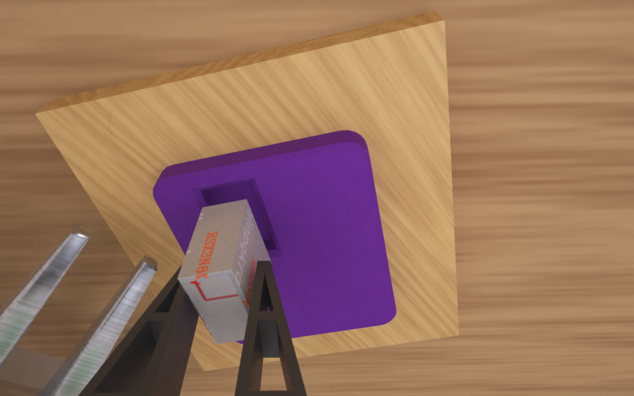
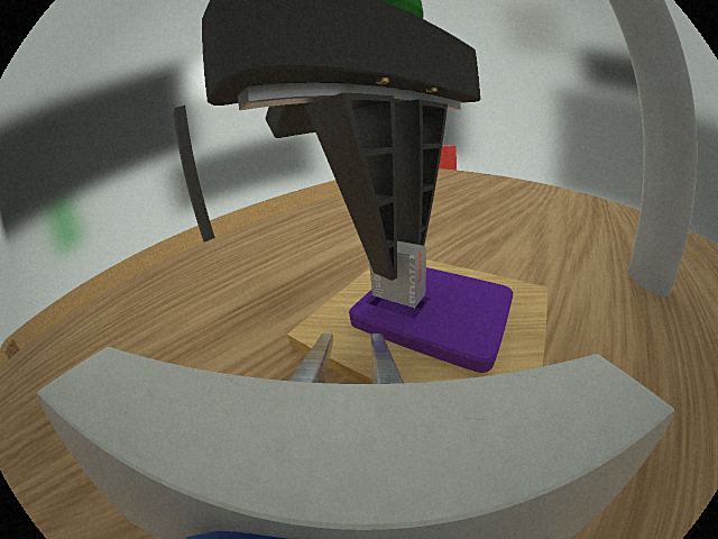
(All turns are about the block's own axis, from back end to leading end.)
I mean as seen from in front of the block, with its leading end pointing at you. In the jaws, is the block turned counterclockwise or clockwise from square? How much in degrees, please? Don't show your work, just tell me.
Clockwise, 12 deg
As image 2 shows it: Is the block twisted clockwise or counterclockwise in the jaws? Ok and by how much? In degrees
Counterclockwise, 12 deg
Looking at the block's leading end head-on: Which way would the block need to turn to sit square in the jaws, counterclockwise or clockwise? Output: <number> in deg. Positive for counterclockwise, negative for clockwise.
12
